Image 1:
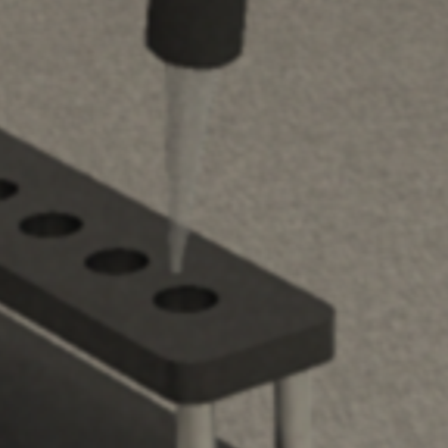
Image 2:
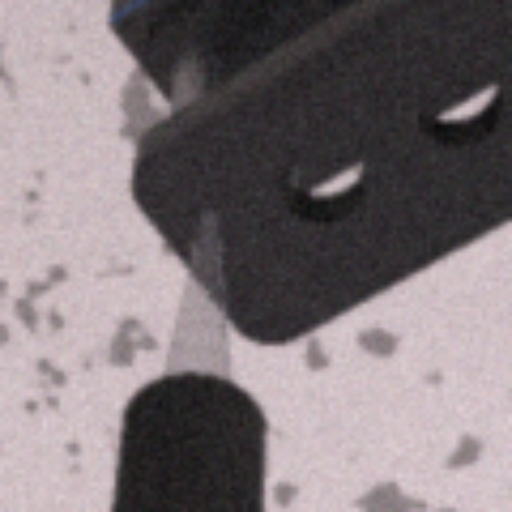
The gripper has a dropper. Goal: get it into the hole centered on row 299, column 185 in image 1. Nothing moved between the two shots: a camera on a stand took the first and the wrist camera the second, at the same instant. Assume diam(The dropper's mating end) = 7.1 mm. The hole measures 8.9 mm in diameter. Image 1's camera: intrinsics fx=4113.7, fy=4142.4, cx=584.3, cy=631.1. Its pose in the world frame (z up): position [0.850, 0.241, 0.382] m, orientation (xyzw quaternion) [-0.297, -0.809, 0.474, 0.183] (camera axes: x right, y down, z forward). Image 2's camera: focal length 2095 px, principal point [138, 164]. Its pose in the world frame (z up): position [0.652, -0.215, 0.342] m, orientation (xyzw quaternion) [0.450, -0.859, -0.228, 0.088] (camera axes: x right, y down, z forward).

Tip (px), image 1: [174, 270]
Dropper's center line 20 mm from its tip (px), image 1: [187, 124]
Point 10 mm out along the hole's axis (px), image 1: [183, 228]
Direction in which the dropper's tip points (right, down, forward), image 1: [-0.13, 0.86, 0.49]
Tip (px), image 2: [209, 216]
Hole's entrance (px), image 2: [323, 184]
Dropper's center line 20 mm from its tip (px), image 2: [199, 348]
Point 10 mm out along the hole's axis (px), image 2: [326, 234]
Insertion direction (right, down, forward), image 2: [0.05, -0.47, 0.88]
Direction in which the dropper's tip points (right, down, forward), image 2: [0.07, -0.56, 0.82]
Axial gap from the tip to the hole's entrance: 9.1 mm
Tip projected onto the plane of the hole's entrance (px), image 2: [211, 171]
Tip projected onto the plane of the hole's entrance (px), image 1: [177, 336]
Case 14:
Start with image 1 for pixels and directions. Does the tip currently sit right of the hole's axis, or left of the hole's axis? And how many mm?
1.2 mm left
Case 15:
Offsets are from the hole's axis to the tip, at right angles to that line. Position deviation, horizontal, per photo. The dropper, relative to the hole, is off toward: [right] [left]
Left
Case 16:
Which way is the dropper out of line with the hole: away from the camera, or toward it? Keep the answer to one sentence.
It is out of line toward the camera.
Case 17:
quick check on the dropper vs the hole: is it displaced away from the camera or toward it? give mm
toward the camera, 11.2 mm
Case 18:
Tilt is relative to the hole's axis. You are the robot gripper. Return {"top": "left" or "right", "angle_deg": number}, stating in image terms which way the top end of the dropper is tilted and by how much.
{"top": "right", "angle_deg": 6}
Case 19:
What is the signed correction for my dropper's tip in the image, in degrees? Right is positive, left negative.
6°
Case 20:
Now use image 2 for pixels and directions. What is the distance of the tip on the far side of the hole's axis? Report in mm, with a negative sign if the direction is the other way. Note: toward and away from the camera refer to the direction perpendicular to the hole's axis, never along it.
-1.5
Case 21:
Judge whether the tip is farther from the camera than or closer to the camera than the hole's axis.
Closer
